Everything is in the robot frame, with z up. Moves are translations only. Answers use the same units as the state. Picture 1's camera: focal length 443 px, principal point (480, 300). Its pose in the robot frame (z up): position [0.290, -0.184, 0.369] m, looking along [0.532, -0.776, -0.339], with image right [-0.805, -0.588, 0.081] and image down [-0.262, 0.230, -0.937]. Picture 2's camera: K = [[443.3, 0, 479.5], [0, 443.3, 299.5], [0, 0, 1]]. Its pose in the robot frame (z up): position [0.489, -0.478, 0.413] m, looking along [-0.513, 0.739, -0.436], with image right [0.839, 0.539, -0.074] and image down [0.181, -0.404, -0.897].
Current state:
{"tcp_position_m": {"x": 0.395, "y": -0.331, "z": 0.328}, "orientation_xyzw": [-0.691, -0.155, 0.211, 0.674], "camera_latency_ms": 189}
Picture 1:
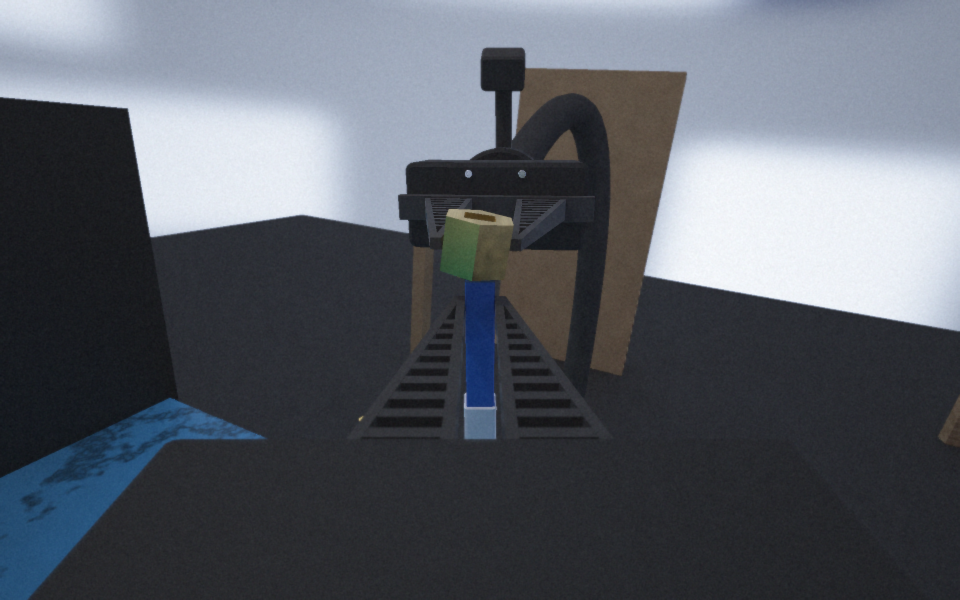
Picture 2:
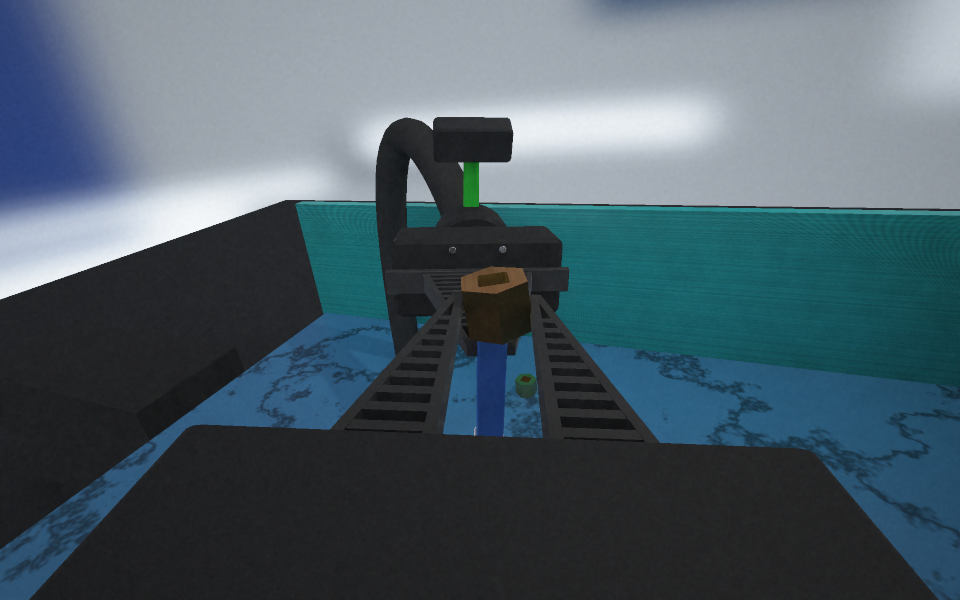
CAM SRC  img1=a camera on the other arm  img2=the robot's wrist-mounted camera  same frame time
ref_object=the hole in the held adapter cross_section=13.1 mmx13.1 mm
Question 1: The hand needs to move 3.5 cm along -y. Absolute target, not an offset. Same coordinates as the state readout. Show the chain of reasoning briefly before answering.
Now at {"x": 0.395, "y": -0.331, "z": 0.328}
Move by {"x": 0.000, "y": -0.035, "z": 0.000}
x: 0.395 + 0.000 = 0.395
y: -0.331 - 0.035 = -0.366
z: 0.328 + 0.000 = 0.328
Final answer: {"x": 0.395, "y": -0.366, "z": 0.328}
